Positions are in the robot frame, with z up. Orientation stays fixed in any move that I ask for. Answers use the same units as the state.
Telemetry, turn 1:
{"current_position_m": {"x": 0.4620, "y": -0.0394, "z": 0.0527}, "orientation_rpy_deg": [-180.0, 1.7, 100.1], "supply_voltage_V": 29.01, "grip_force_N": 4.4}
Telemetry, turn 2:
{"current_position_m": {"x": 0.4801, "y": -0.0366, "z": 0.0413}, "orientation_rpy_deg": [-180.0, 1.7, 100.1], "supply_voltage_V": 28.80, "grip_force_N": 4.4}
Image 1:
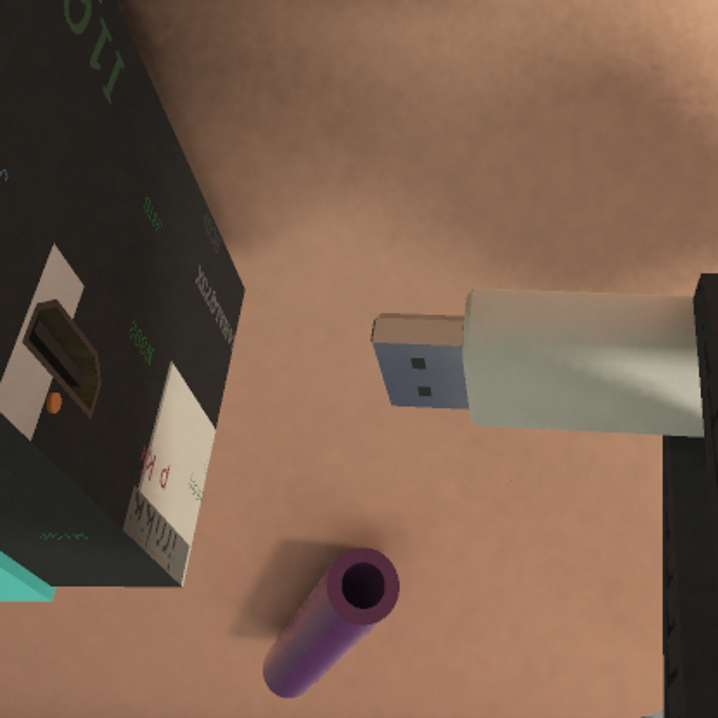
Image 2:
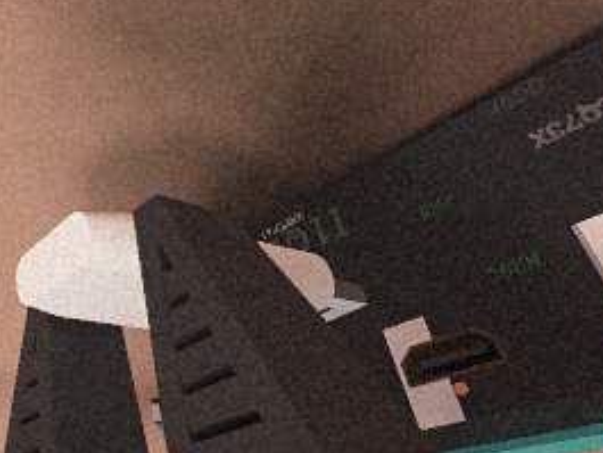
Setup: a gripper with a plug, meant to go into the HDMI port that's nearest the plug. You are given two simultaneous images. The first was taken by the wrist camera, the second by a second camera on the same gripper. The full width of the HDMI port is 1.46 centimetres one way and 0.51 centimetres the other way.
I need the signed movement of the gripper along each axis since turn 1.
{"x": 0.0181, "y": 0.0028, "z": -0.0114}

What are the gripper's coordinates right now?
{"x": 0.4801, "y": -0.0366, "z": 0.0413}
